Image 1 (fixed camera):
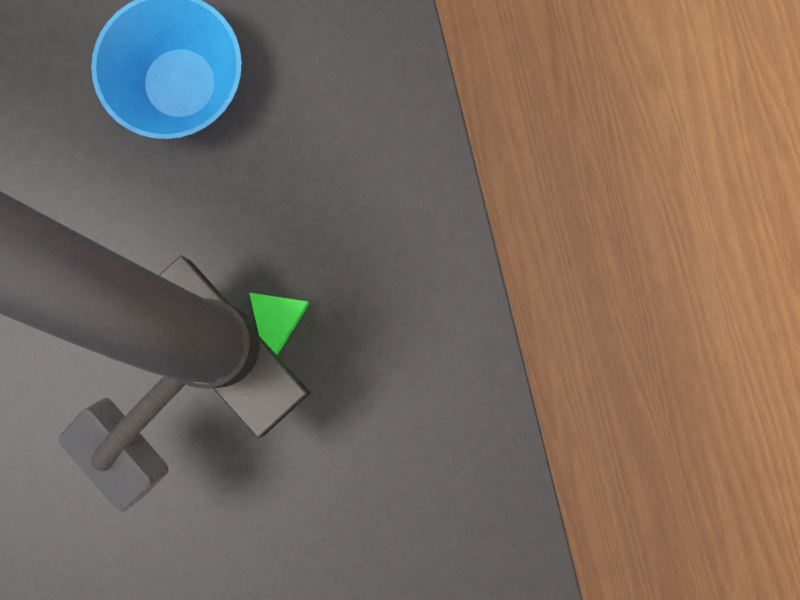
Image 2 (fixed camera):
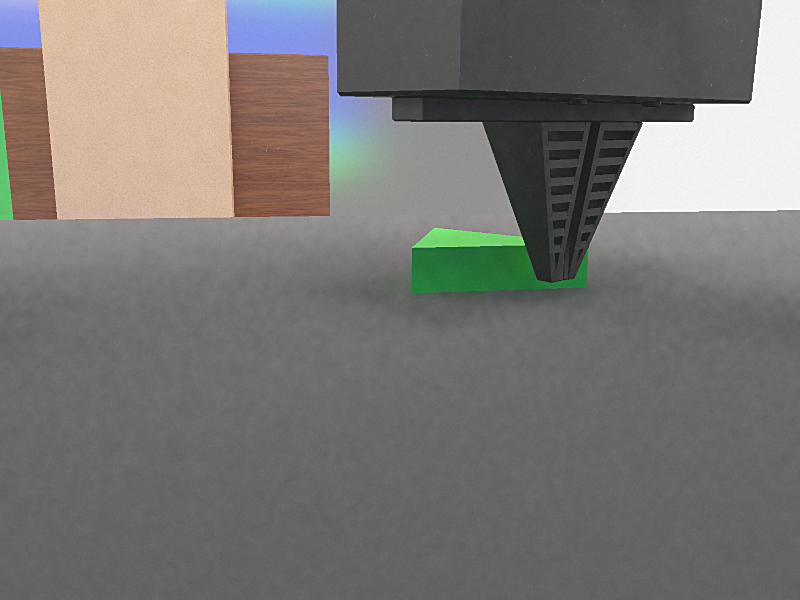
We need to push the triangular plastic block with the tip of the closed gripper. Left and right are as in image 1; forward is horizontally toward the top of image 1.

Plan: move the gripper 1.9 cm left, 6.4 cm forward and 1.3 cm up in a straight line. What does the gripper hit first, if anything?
Nothing
